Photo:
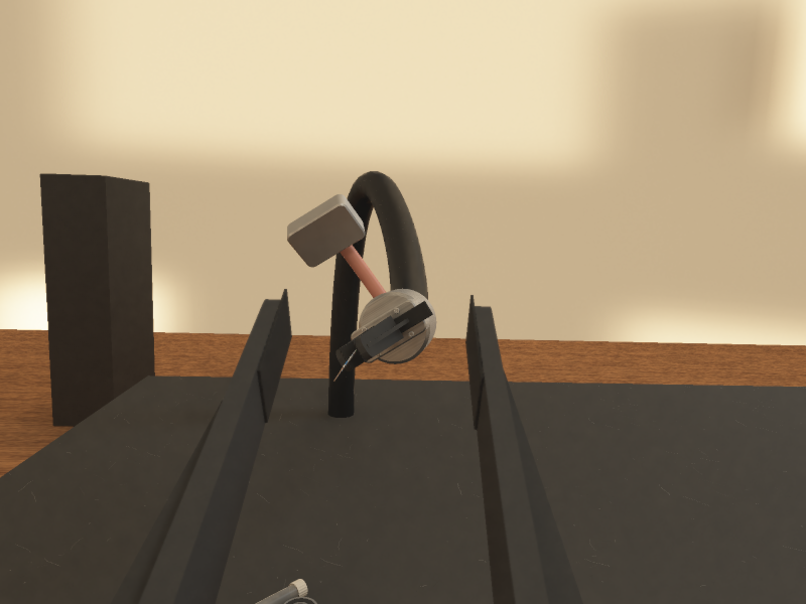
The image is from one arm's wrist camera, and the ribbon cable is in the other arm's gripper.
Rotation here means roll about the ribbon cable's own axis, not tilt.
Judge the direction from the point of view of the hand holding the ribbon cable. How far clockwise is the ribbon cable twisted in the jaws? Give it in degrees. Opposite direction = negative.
24.9
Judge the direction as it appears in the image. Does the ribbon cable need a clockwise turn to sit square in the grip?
Yes
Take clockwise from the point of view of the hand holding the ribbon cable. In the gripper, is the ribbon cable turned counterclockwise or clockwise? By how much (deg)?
Clockwise, 24.9°
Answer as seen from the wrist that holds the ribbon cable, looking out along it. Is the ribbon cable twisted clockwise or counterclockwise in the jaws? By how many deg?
Clockwise, 24.9°
